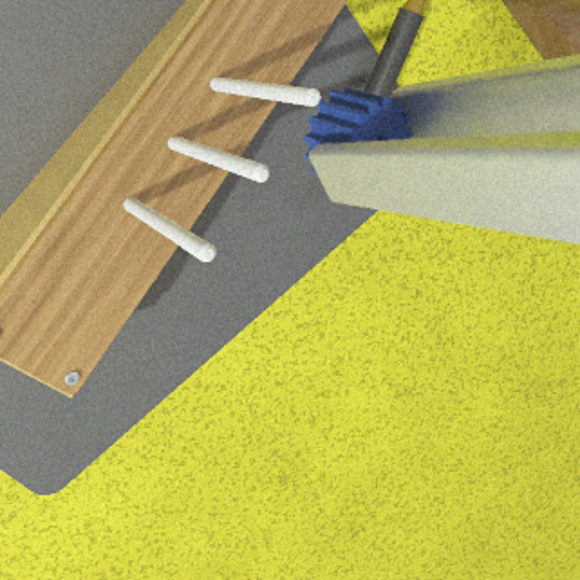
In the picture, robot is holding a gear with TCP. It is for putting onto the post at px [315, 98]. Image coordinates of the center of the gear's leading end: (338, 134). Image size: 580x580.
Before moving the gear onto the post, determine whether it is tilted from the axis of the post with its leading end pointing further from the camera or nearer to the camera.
Nearer
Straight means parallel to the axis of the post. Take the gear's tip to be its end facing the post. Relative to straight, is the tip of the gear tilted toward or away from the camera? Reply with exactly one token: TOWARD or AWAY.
TOWARD
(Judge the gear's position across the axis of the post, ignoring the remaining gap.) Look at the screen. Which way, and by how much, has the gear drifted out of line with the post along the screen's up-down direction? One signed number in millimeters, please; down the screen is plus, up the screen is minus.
+8.4 mm
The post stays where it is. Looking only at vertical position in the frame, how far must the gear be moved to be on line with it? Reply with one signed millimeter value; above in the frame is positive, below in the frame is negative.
+8.4 mm
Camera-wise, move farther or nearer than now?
Farther
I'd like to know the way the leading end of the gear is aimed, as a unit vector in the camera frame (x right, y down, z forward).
[-0.61, -0.21, 0.76]
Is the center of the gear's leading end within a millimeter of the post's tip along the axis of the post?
No
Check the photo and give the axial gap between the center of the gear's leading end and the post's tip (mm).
20.1 mm
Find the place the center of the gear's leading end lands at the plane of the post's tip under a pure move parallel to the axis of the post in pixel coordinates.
(297, 125)
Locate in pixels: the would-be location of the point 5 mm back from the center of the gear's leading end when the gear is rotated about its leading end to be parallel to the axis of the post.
(350, 136)
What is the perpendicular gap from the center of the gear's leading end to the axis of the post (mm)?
9.5 mm
